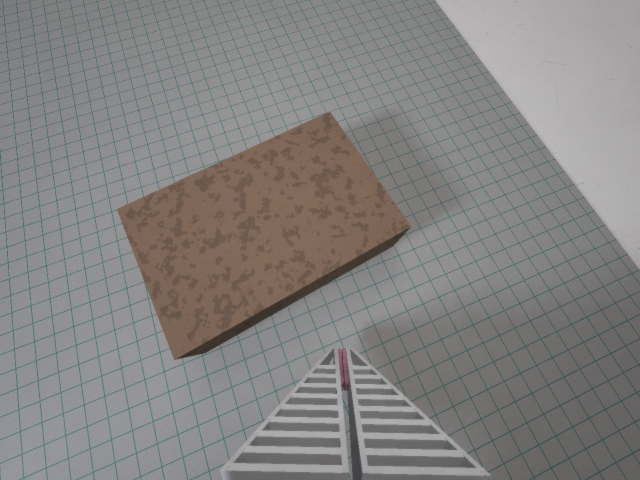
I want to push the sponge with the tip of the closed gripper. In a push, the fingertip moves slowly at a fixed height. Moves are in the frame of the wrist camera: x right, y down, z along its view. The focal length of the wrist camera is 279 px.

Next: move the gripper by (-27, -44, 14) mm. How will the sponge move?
It slides along with almost no turn.
